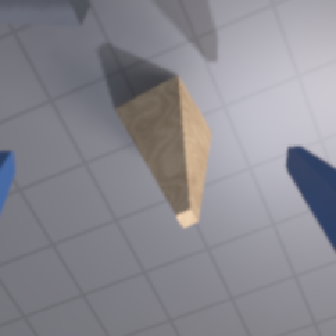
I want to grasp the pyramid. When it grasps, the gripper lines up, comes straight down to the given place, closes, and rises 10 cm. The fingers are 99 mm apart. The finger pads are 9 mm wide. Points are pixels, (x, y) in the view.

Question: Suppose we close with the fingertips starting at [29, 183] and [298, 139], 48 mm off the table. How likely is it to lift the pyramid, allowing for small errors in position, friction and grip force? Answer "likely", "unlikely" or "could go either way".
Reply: could go either way
